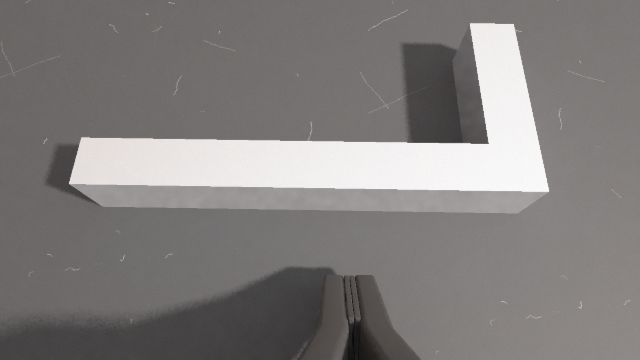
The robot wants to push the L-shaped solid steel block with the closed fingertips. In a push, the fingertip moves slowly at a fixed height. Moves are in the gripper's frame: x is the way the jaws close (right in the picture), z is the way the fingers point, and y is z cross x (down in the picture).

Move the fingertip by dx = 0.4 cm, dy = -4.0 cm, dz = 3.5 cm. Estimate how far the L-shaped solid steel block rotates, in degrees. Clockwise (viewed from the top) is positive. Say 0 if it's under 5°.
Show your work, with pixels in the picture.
The push goes from (348, 295) to (355, 153).
In the picture, it goes mostly up.
The center of mass is at (358, 155). Projected to the push's height, it's at (357, 159).
The push's line passes through the center of mass.
Pushing up, through the center of mass, slides it with almost no turn.
Answer: 0
